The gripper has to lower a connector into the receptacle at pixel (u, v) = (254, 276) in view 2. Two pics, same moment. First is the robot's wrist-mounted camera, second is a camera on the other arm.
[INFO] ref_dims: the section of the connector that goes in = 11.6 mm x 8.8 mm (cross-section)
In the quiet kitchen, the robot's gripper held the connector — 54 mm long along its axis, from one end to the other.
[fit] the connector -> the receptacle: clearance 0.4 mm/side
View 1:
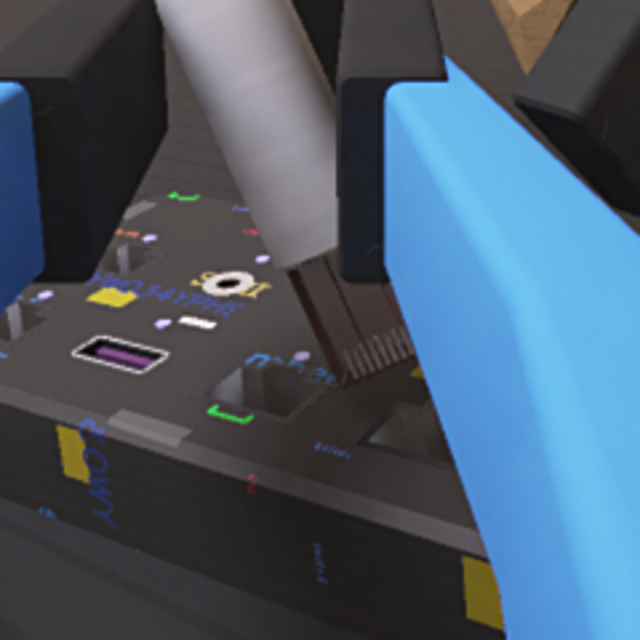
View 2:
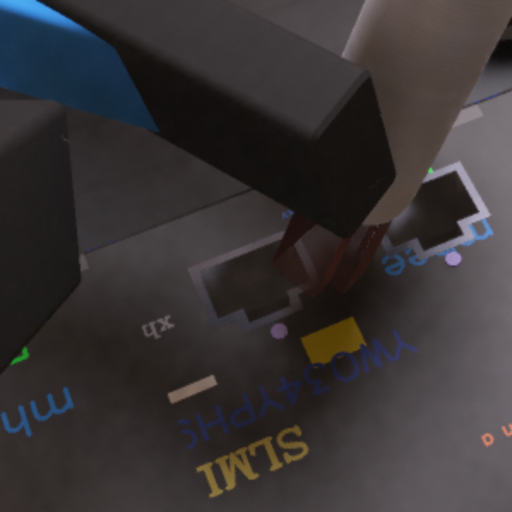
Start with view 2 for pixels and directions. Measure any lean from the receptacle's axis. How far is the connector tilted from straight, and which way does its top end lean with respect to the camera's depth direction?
4 degrees, top end away from the camera
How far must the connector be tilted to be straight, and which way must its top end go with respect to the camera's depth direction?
4 degrees, top end toward the camera
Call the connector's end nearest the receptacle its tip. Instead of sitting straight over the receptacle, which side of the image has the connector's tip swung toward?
Left
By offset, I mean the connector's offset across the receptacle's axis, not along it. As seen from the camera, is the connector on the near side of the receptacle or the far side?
near
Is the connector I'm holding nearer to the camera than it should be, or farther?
It's nearer than it should be.
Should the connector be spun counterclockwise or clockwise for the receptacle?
Clockwise
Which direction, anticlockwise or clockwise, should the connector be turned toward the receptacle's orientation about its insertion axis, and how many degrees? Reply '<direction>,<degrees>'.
clockwise,31
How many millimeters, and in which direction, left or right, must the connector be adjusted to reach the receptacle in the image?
8.2 mm, left
